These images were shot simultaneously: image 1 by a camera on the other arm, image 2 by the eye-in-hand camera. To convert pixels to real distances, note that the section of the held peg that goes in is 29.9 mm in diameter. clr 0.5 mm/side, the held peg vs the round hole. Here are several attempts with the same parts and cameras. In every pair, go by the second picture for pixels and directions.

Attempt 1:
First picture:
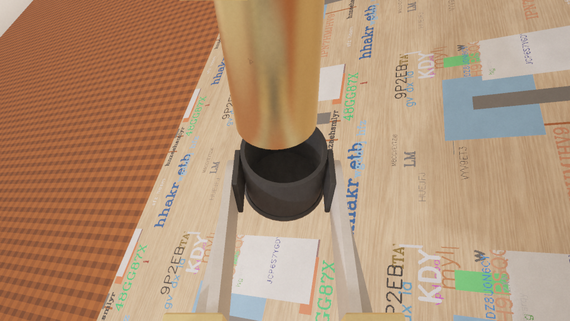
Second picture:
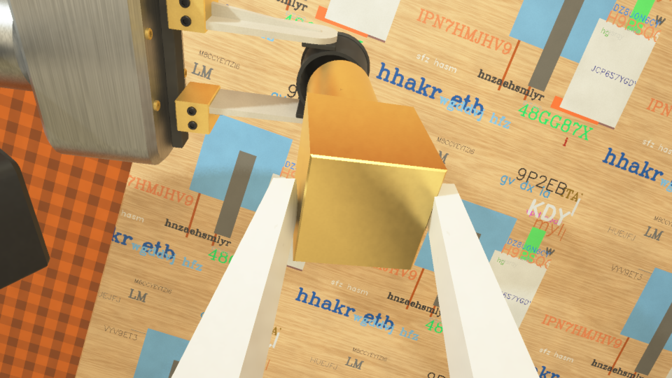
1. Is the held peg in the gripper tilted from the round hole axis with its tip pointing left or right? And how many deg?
left, 8 degrees
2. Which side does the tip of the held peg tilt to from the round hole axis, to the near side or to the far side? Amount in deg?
far side, 2 degrees
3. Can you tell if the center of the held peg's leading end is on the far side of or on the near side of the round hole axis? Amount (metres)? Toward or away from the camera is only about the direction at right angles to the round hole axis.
near side, 0.0029 m
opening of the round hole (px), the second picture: (331, 86)
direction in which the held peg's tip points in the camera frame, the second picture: [-0.07, -0.56, 0.83]

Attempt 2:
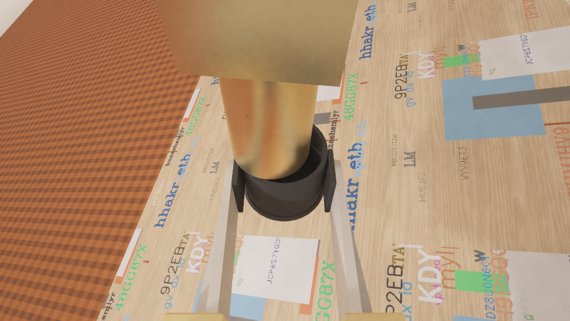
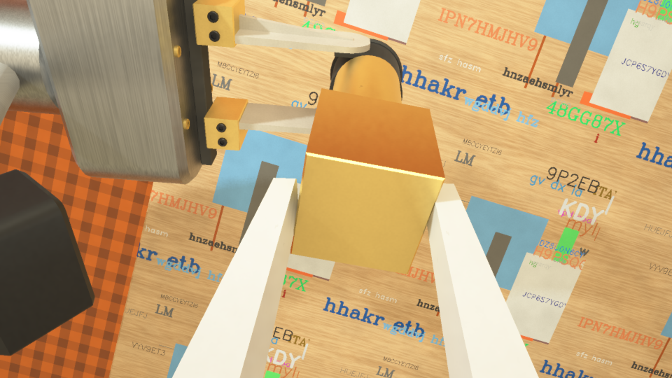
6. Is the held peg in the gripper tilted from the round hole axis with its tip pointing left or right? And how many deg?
0 degrees
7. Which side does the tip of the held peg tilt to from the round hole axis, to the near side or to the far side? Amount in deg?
near side, 1 degree
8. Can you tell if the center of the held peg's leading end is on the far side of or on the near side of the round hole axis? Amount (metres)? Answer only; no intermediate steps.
near side, 0.0051 m
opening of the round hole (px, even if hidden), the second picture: (365, 96)
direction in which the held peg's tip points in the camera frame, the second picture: [0.07, -0.58, 0.81]

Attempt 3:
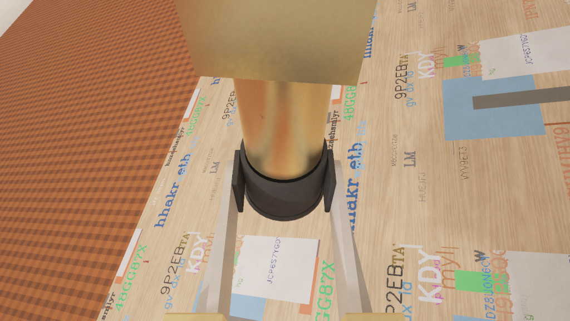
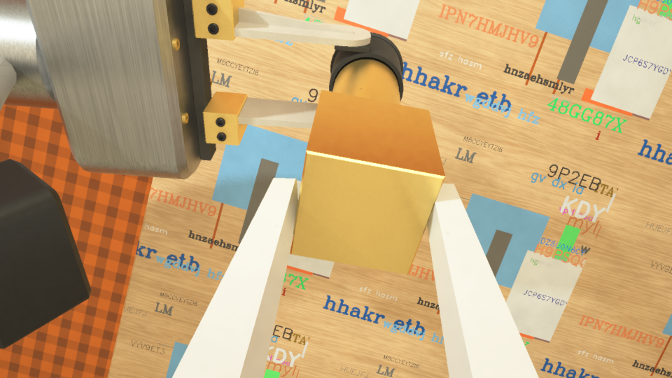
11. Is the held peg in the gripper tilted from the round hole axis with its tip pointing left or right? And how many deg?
0 degrees
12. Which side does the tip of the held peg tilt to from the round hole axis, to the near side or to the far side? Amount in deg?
0 degrees
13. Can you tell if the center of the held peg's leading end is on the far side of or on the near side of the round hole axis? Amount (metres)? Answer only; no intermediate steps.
0.0000 m
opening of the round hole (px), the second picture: (365, 90)
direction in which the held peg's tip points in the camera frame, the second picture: [0.07, -0.56, 0.82]

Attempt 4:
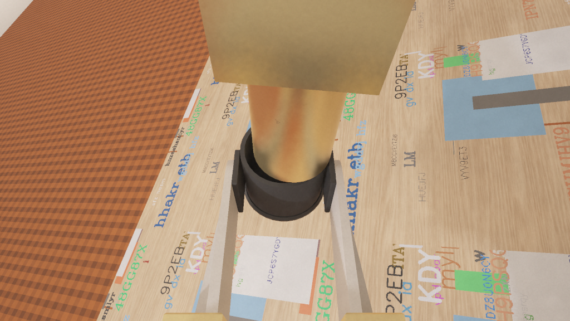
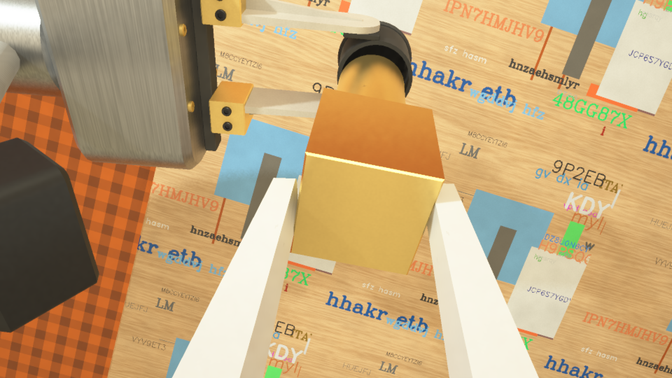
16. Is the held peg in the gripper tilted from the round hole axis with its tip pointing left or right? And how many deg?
right, 2 degrees
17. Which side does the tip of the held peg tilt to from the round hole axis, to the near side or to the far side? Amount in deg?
near side, 1 degree
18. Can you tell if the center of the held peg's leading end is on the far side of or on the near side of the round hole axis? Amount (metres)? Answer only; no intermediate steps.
far side, 0.0030 m
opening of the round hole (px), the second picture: (374, 78)
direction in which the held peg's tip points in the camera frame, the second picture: [0.09, -0.58, 0.81]

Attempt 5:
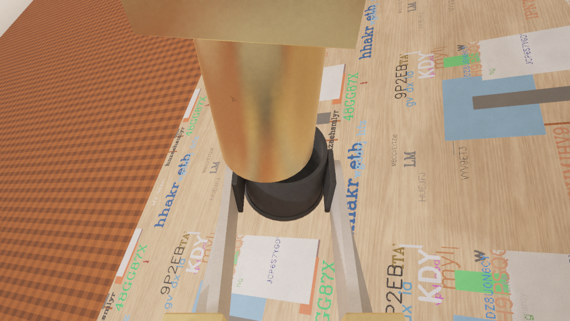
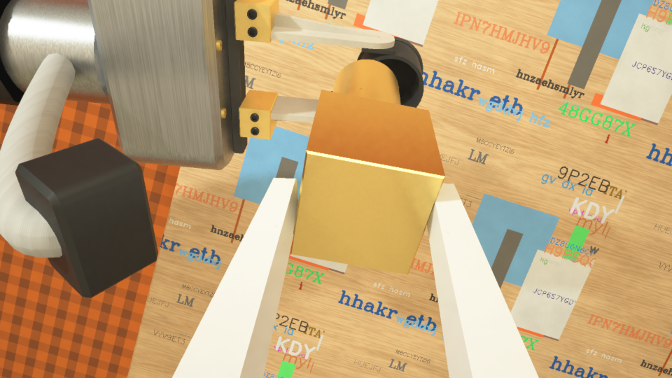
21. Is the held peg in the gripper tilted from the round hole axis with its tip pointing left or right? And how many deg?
left, 1 degree
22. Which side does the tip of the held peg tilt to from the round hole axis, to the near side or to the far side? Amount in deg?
near side, 1 degree
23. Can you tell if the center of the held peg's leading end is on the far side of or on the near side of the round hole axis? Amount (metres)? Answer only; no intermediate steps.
near side, 0.0065 m
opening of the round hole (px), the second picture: (389, 89)
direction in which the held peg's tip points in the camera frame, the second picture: [0.07, -0.56, 0.82]
